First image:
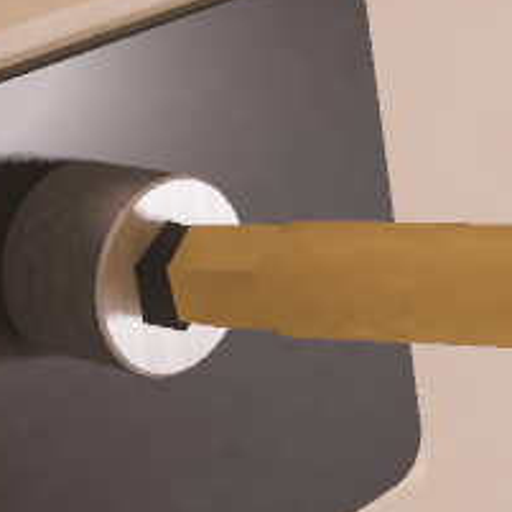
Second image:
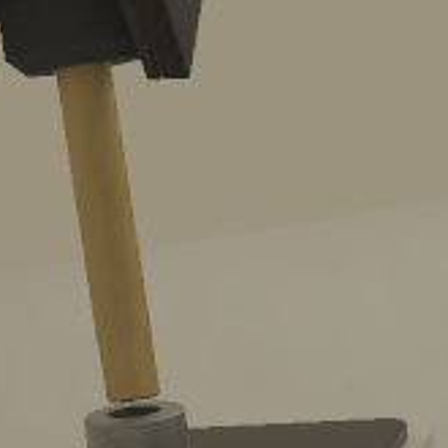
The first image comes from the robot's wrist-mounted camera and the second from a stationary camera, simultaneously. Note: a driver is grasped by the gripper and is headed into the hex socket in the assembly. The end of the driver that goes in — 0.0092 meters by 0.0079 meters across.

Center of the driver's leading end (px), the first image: x=198, y=275
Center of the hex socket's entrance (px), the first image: x=176, y=276
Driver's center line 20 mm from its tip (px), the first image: x=396, y=282
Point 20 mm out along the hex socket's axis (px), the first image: x=356, y=311
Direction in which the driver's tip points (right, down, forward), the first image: [-0.85, 0.05, 0.53]
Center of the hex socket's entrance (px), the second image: x=134, y=411
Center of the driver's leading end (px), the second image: x=133, y=399
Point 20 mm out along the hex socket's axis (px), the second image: x=120, y=292
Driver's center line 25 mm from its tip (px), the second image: x=110, y=249
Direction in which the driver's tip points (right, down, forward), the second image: [0.15, 0.99, 0.01]
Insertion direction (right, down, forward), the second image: [0.12, 0.98, 0.14]
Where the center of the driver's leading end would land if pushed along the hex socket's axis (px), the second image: x=135, y=410
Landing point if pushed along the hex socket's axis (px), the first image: x=183, y=272

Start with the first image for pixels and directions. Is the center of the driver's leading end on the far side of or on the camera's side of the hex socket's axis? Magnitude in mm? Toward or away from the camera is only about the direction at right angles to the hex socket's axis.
1 mm to the far side

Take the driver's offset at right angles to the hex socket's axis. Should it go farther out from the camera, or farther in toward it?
Farther in toward the camera, 1 mm.

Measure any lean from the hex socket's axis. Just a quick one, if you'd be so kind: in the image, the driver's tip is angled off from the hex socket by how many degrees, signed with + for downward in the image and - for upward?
+7°

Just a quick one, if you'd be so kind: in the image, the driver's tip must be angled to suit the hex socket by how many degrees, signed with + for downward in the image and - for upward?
-7°

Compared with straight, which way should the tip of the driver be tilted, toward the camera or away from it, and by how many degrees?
Away from the camera, 4°

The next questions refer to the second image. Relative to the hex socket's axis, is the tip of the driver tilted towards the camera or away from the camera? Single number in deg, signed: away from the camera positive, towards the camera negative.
-7

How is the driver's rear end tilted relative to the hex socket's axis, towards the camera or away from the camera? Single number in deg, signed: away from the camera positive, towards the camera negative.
7

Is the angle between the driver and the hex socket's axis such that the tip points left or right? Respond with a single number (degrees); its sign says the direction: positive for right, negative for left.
2

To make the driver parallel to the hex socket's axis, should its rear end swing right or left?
Right
